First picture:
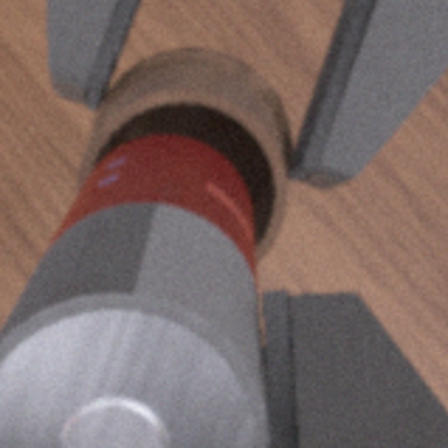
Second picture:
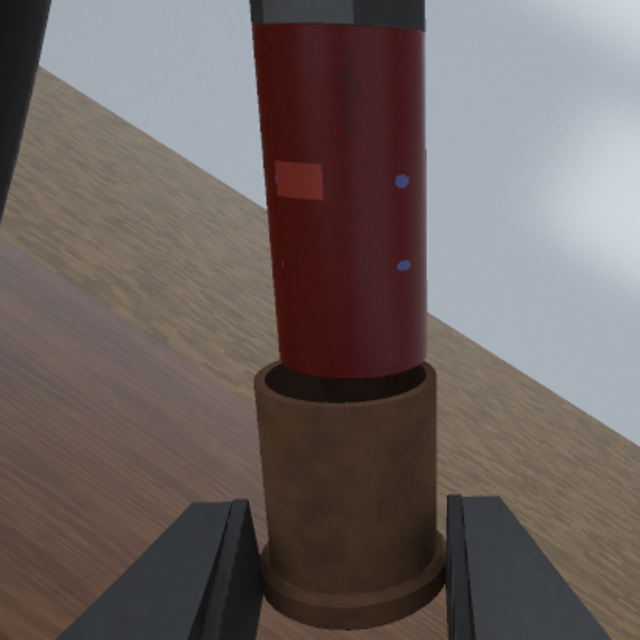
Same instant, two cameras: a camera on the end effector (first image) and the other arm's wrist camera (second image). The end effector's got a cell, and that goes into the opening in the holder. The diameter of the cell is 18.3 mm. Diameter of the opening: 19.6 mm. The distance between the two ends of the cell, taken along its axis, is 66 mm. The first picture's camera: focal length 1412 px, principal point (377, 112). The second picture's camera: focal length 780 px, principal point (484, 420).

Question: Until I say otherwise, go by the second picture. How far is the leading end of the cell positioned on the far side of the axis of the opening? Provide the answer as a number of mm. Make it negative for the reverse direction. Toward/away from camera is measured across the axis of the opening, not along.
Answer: 3.0

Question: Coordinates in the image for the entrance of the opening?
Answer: (346, 374)

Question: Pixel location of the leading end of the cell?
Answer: (354, 356)

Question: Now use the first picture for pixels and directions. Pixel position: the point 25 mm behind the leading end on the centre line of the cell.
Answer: (151, 279)

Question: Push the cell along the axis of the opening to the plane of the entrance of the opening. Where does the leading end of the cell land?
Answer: (165, 218)

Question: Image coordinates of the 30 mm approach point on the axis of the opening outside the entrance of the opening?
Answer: (168, 267)

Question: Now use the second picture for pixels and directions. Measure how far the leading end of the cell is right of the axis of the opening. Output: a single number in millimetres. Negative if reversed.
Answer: 1.1

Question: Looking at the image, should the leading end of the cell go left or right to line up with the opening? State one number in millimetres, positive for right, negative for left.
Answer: -1.1

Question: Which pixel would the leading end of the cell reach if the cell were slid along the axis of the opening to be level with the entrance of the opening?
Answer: (355, 367)

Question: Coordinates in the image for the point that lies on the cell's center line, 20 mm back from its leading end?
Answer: (347, 192)

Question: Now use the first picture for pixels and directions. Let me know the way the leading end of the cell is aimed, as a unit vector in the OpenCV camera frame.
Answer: [-0.10, -0.13, 0.99]

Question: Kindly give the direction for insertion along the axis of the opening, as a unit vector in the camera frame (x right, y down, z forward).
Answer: [-0.10, -0.15, 0.98]

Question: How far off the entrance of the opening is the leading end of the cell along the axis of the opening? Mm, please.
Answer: 1.4 mm

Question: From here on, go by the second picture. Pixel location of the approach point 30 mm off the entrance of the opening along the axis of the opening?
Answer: (334, 112)

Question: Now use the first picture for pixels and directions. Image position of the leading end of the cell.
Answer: (164, 221)

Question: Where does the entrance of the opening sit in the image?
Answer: (182, 194)

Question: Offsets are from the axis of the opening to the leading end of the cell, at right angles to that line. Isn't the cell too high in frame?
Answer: No

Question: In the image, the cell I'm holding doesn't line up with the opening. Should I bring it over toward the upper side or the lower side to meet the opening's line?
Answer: upper
